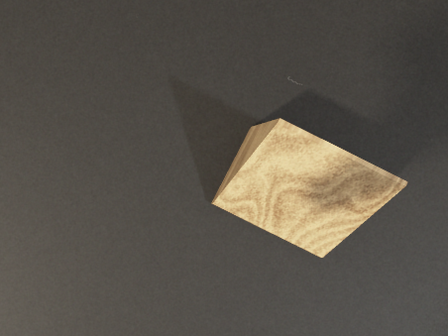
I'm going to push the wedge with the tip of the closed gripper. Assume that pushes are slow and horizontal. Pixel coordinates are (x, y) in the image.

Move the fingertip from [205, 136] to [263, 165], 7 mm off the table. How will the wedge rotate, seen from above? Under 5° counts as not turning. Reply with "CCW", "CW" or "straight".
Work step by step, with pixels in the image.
In the image, it goes mostly right.
The center of mass is at [302, 181]. Projected to the push's height, it's at [296, 181].
The push's line passes through the center of mass.
Pushing right, through the center of mass, slides it with almost no turn.
Answer: straight
